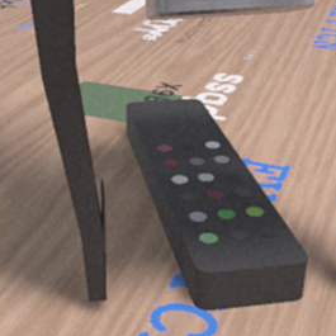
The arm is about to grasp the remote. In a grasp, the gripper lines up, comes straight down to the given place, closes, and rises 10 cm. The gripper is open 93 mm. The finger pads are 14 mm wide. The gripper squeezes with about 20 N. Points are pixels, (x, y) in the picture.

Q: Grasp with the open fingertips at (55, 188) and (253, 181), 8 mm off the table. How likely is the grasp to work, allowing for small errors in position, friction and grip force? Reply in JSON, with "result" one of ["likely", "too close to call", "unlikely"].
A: {"result": "likely"}
